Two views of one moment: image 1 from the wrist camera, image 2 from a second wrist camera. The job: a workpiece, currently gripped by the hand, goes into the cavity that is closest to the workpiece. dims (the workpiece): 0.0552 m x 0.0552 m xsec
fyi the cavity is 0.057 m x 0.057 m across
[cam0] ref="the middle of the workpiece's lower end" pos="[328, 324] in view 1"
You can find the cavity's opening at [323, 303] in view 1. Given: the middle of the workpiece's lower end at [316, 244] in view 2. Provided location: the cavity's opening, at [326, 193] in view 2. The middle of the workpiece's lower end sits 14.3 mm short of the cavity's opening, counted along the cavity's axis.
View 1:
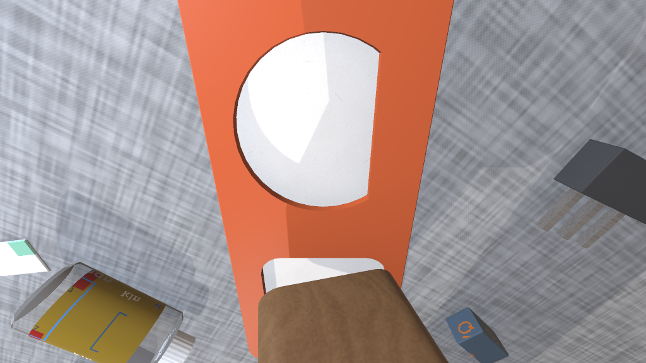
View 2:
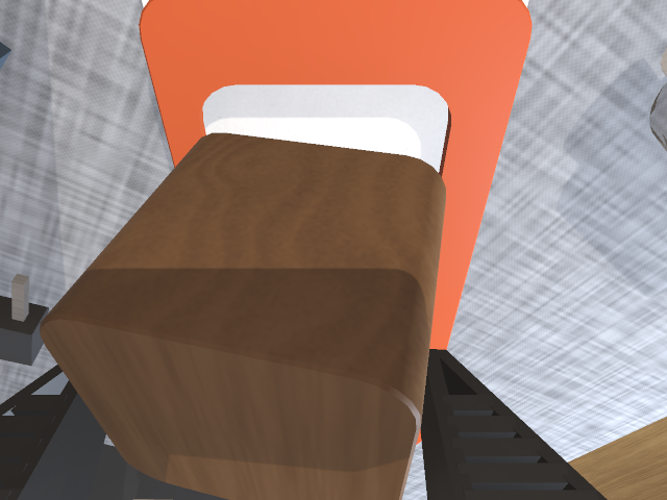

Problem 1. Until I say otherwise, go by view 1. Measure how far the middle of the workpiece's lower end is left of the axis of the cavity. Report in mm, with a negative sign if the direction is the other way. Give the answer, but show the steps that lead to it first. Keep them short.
Leading end at [328, 324], cavity at [323, 303]
Gap along the axis ≈ 14.3 mm
Pushed straight in, it lands at [328, 296]
Its miss has a component of 4.8 px right
Scale that way ≈ 2.06 px/mm
Offset = 4.8 / 2.06 = 2.3 mm
=> -2.3
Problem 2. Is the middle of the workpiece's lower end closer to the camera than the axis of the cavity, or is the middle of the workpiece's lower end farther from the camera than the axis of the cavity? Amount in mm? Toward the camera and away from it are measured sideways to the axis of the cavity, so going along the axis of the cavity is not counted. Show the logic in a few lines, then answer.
View 1: leading end at [328, 324], cavity at [323, 303]
View 2: leading end at [316, 244], cavity at [326, 193]
Let g be the gap along the axis, d the offset away from view 1's camera, and s the offset to the right in view 1
s ≈ 2.3 mm
In view 1 it looks 8.3 mm out along the axis: 0.78 g + 0.63 d - 0.01 s = 8.3
In view 2 it looks 12.1 mm out along the axis: 0.59 g - 0.81 d + 0.03 s = 12.1
Solving: g = 14.3 mm, d = -4.5 mm
=> 4.5 mm closer
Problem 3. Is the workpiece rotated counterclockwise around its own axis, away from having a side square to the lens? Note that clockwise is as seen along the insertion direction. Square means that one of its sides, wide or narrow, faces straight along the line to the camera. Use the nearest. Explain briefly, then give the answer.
Across its leading end, its midline runs from [263, 339] to [387, 311]
Square to the camera, that would run from [265, 347] to [387, 303]
So it's rolled about 11° clockwise
=> No
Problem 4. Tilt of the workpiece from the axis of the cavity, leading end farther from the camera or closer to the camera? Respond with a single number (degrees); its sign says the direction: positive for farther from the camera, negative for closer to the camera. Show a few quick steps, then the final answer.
Leading end at [328, 324]
10 mm back along its center line: [335, 347]
If it were straight, that would be at [329, 348]
The difference has a component of 0.1 px closer to the camera
At about 1.57 px/mm, that's 0.1 / 1.57 = 0.1 mm
Its rear end leans asin(0.1 / 10) = 1° that way, so its leading end points farther from the camera
=> 1
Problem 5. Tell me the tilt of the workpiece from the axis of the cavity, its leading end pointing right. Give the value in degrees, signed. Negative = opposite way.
-13
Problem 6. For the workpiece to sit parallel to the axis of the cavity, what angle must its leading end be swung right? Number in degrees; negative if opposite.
13
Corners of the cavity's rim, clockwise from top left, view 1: [258, 258], [387, 258], [376, 340], [270, 340]
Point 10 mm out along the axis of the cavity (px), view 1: [323, 322]
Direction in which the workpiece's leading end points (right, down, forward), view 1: [-0.23, -0.40, 0.88]
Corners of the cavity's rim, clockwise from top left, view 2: [191, 84], [458, 84], [424, 272], [230, 272]
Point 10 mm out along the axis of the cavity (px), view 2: [325, 218]
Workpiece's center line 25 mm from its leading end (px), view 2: [284, 326]
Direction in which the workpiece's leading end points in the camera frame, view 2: [0.23, -0.66, 0.71]
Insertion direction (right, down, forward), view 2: [0.00, -0.68, 0.74]
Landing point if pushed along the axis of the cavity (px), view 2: [317, 208]
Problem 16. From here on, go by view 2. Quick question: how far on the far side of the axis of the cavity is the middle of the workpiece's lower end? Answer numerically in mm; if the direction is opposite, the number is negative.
4.6
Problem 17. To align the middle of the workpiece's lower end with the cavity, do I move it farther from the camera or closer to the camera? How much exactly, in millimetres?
4.6 mm closer
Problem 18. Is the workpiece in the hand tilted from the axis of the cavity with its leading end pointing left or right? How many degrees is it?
13° right
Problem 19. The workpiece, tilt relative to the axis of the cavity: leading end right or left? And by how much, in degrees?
13° right
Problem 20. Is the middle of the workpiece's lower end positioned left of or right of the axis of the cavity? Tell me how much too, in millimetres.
2.1 mm left
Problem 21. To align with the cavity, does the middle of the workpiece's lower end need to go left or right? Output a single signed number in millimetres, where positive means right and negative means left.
2.1
